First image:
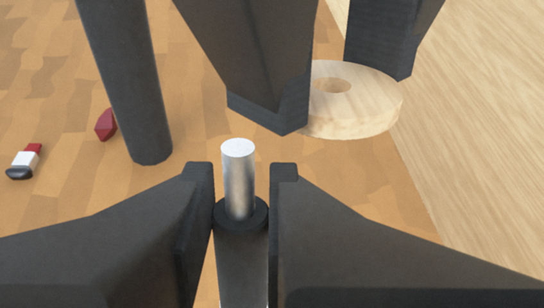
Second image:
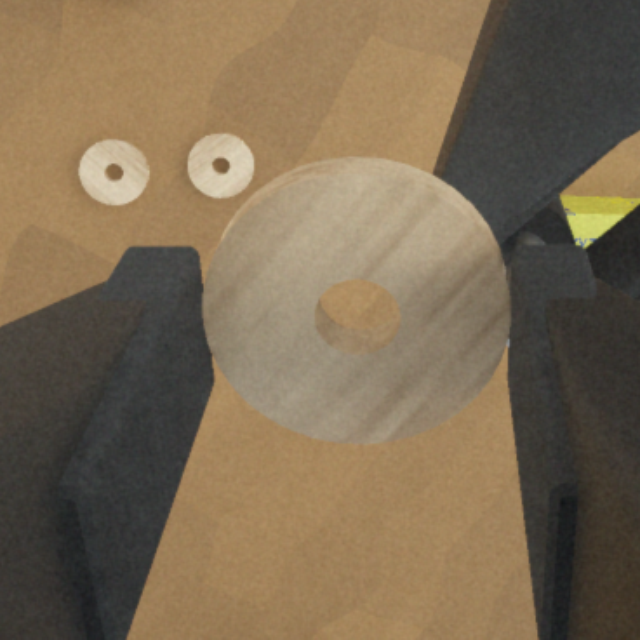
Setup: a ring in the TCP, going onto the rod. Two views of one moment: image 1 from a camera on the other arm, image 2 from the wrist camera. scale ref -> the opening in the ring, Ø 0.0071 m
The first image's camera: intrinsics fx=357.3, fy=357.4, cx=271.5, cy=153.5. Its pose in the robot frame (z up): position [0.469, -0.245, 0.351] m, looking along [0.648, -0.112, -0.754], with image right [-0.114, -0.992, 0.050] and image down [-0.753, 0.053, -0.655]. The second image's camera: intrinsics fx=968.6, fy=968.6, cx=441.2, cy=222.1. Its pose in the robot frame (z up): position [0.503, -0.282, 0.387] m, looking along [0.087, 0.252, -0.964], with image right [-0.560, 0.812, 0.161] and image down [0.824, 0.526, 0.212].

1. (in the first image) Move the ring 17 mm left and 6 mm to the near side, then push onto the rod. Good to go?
Yes. It's already straight, so go ahead.
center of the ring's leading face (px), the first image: (329, 105)
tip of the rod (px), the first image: (237, 147)
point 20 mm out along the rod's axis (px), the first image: (233, 40)
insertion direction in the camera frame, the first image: [-0.02, 0.82, 0.58]
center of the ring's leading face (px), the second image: (360, 293)
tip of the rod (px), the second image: (536, 332)
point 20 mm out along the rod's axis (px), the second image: (565, 464)
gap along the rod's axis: 6 mm
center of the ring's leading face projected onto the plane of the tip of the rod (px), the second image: (364, 260)
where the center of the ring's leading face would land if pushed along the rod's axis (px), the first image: (325, 133)
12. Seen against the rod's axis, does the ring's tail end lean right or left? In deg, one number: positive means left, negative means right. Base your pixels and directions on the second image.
0
